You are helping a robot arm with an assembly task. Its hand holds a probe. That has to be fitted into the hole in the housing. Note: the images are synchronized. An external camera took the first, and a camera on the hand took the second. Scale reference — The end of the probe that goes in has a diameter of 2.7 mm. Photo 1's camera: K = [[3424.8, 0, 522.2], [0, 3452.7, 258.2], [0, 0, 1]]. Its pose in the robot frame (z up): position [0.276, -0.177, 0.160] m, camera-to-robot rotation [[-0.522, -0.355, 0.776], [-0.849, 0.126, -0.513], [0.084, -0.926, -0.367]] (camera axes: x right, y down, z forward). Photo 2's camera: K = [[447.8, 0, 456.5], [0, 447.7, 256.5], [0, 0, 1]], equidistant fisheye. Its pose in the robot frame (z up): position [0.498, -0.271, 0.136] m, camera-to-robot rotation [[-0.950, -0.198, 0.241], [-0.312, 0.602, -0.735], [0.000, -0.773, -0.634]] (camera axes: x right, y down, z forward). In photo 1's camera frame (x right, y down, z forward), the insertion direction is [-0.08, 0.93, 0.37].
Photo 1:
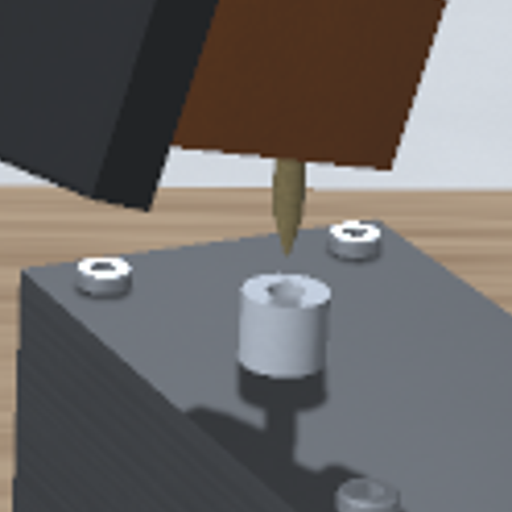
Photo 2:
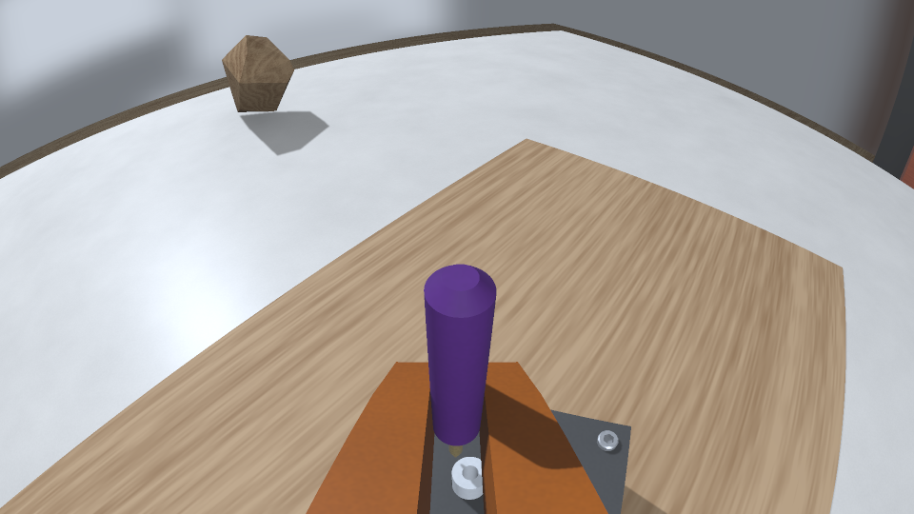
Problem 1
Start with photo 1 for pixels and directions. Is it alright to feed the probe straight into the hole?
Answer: Not yet. Swing the probe's top 3° farther from the camera, pivoting on its bottom. Move the probe 4 mm closer to the camera. Then push it straight in.
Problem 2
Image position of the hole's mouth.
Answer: (286, 290)
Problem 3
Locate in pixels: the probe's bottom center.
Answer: (287, 255)
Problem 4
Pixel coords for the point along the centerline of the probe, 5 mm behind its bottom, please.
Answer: (288, 201)
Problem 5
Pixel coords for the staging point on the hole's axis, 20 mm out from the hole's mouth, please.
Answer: (300, 61)
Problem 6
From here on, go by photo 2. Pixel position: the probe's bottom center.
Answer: (455, 456)
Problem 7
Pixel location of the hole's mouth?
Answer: (470, 472)
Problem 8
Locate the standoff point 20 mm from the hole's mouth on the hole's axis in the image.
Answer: (473, 425)
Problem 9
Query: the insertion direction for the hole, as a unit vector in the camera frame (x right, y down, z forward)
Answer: [0.00, 0.77, 0.63]
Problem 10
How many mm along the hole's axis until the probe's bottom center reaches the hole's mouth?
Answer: 1 mm
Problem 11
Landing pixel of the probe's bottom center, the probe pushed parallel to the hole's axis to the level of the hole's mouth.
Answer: (455, 459)
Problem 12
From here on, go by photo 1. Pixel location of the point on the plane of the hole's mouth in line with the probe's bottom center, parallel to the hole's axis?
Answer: (286, 271)
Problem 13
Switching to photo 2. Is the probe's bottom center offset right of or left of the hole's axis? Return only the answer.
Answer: Left
